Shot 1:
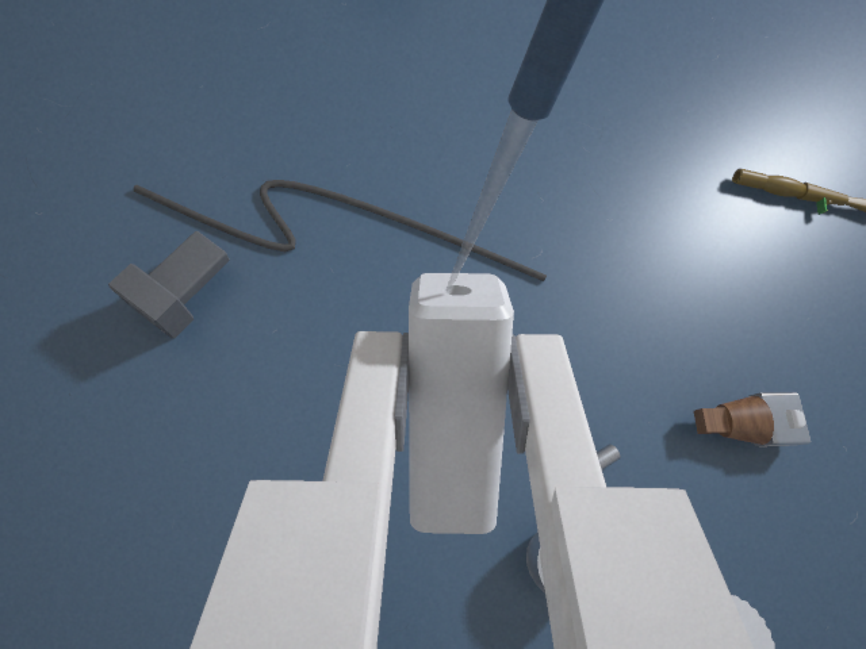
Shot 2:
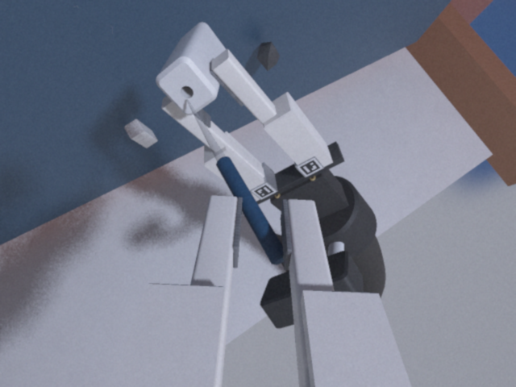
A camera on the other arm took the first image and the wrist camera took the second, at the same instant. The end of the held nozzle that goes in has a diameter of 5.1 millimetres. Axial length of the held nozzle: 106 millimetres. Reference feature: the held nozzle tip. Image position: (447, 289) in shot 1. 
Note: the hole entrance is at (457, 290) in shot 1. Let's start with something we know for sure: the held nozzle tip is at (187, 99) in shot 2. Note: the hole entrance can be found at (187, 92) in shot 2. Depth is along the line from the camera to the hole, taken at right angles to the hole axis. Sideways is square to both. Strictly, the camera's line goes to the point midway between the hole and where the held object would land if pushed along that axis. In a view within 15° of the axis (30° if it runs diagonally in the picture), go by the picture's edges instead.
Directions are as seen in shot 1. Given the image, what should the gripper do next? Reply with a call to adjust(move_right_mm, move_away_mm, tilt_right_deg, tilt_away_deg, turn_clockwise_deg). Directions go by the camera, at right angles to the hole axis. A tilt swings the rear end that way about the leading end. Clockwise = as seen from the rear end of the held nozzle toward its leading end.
adjust(2.4, 3.0, -15, 28, 0)
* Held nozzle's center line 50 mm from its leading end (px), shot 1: (529, 104)
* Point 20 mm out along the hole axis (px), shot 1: (460, 210)
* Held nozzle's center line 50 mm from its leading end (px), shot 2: (223, 162)
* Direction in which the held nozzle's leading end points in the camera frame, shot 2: [-0.46, -0.75, 0.48]
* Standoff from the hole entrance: 1.2 mm
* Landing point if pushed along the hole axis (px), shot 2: (187, 98)
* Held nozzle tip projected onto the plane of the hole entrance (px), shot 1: (447, 294)
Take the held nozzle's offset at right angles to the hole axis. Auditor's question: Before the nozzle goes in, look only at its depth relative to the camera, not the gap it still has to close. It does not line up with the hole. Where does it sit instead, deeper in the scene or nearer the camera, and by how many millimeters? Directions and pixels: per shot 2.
Deeper in the scene, 3.5 mm
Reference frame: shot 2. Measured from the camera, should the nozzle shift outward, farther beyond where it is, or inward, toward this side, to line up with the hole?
Inward
